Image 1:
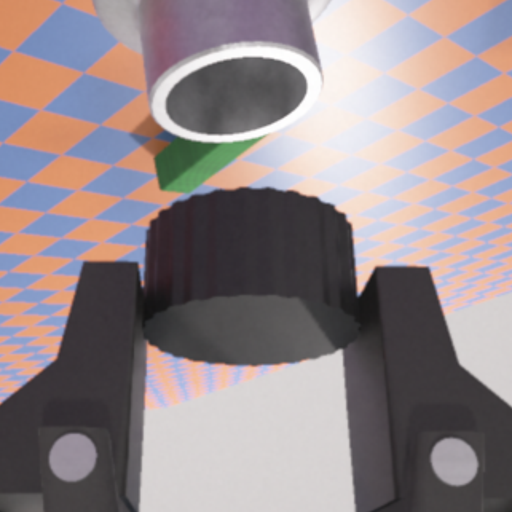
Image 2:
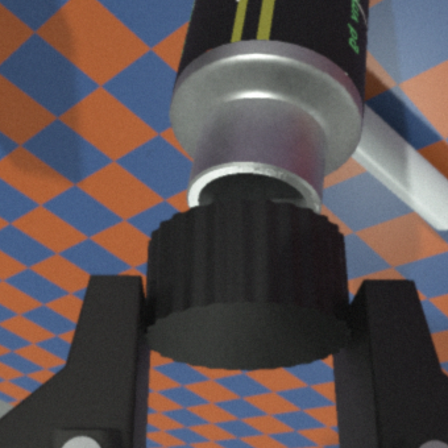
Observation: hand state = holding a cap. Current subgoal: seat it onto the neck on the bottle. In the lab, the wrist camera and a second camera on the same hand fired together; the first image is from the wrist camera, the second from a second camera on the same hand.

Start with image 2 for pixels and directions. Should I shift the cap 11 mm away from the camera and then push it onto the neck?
Not yet. Swing the cap's rear end 8° left and 5° towards the camera, pivoting on its leading end. Then make that move, and push it straight on.
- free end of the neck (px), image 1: (236, 99)
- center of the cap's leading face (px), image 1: (249, 238)
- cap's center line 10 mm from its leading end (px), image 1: (250, 307)
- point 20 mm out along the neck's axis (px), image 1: (261, 244)
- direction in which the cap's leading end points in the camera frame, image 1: [0.01, -0.90, 0.43]
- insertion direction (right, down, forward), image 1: [-0.13, -0.93, 0.35]
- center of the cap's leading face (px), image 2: (245, 248)
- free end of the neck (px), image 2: (252, 207)
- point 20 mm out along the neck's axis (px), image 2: (237, 314)
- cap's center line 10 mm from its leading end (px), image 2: (246, 314)
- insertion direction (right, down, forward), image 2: [0.15, -0.85, 0.50]
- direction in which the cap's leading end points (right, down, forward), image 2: [0.01, -0.90, 0.43]
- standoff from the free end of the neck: 15 mm
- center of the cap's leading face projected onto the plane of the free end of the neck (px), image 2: (257, 166)
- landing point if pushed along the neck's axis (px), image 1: (233, 141)
